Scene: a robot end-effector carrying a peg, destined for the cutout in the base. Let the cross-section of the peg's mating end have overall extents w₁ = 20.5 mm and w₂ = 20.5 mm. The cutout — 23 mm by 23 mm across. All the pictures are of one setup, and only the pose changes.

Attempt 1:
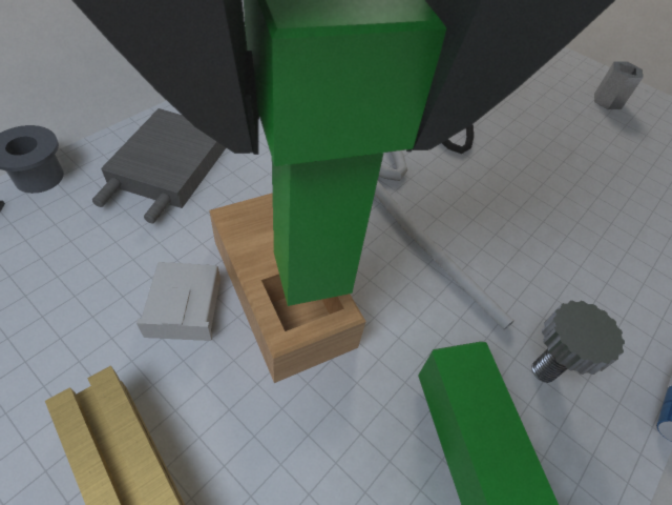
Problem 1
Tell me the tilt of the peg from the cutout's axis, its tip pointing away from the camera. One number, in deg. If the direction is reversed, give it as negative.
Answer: 0
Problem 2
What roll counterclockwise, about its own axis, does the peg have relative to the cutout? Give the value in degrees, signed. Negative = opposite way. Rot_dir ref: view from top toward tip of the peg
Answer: -10
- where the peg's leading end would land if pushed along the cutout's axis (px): (308, 308)
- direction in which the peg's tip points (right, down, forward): [-0.09, 0.60, 0.79]

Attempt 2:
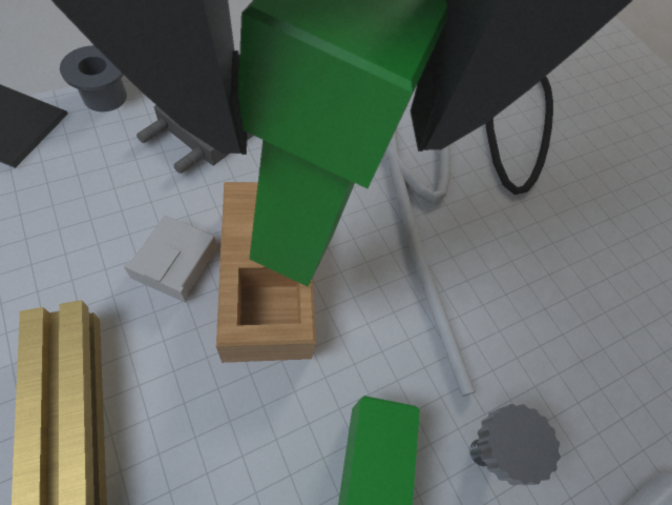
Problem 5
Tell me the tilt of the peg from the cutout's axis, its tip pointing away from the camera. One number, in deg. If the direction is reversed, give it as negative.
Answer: 0
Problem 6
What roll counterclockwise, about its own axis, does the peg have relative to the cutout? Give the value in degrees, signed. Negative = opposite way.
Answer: -26
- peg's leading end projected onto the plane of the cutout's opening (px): (289, 284)
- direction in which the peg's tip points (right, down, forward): [-0.21, 0.47, 0.86]

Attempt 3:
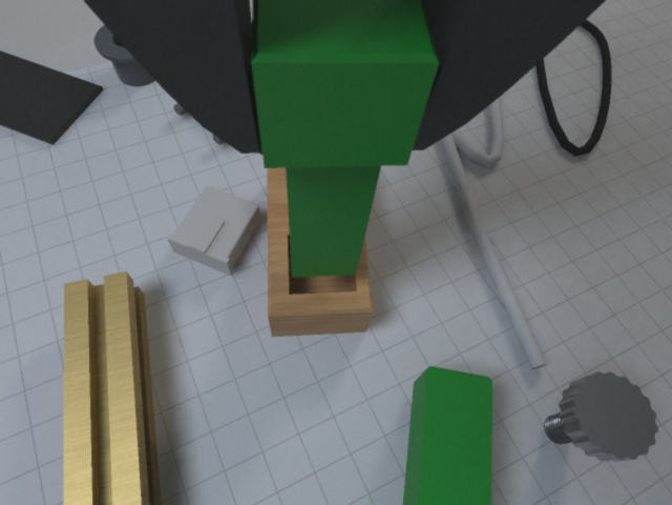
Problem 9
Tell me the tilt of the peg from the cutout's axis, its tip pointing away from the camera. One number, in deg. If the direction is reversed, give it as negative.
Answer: 0
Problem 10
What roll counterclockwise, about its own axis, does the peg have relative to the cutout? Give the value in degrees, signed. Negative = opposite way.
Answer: 0
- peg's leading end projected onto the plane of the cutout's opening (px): (321, 262)
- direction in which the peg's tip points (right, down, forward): [-0.06, 0.47, 0.88]

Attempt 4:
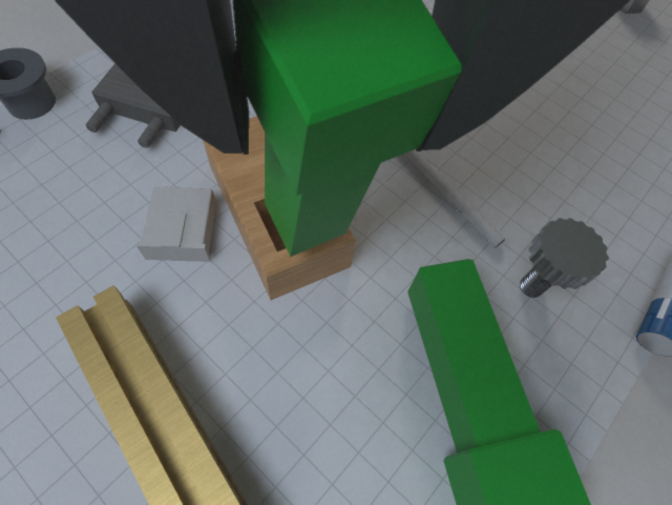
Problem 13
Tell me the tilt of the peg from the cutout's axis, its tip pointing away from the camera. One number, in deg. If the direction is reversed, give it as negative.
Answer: +11
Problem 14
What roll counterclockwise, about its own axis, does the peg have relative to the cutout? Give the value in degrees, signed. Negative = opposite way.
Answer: +1
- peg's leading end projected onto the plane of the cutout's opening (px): (305, 239)
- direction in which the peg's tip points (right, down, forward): [-0.15, 0.30, 0.94]

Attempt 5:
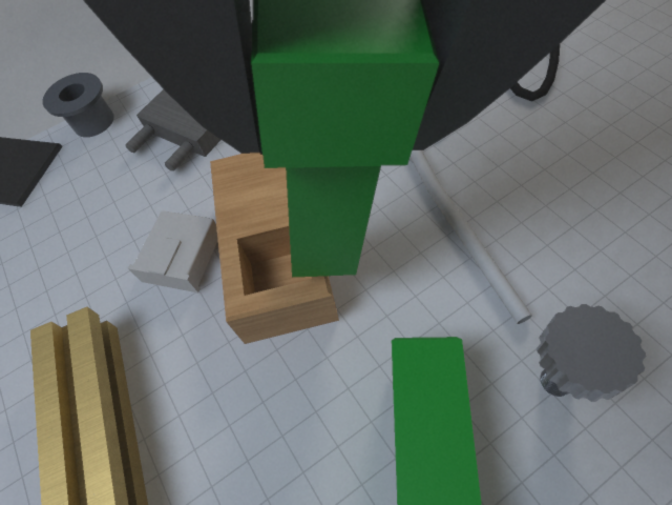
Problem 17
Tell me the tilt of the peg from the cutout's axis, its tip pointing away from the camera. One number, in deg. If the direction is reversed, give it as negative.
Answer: +6
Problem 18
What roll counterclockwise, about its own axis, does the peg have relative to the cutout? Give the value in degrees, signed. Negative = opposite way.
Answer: -8
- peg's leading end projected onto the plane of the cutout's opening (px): (323, 255)
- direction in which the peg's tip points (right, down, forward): [-0.06, 0.47, 0.88]

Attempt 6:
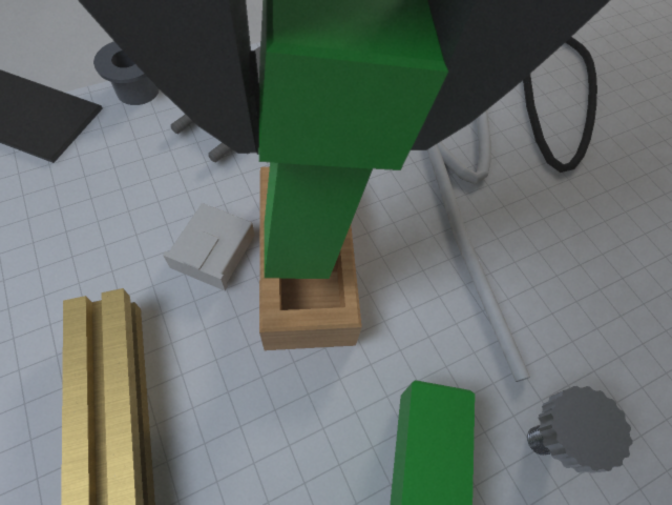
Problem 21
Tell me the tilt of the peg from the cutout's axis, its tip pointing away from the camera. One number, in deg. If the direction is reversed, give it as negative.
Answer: 0
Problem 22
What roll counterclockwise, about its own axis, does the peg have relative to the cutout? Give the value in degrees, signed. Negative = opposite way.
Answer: 0
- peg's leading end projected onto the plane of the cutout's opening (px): (296, 275)
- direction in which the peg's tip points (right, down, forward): [-0.19, 0.48, 0.86]

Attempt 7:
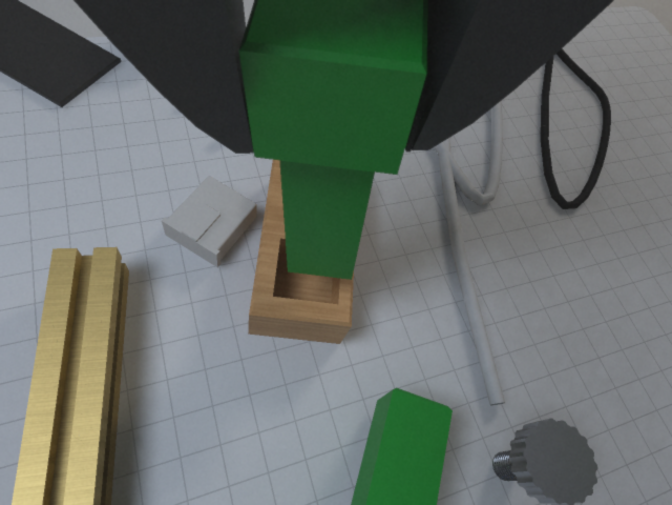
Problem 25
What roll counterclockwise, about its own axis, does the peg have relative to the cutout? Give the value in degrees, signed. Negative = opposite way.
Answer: -3
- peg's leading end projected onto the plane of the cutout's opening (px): (316, 269)
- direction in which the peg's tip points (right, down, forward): [-0.06, 0.47, 0.88]

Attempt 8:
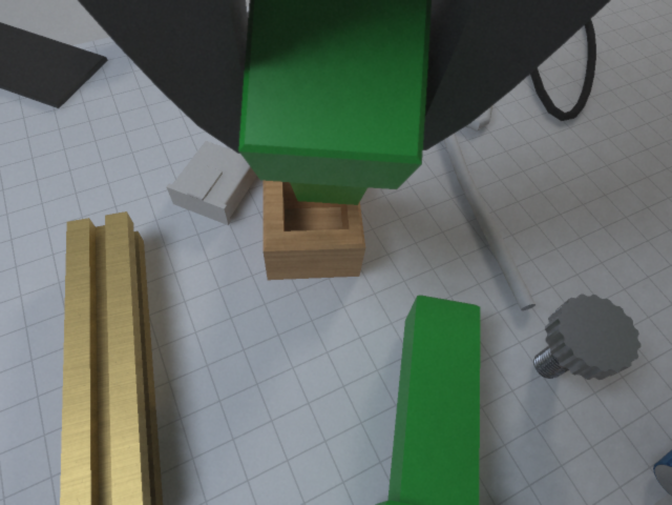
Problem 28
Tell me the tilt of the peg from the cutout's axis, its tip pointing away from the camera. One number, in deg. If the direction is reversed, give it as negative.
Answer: +29
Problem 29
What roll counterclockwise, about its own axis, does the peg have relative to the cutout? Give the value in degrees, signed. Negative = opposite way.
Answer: -7
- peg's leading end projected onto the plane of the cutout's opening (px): (328, 195)
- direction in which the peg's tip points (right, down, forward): [-0.03, 0.02, 1.00]
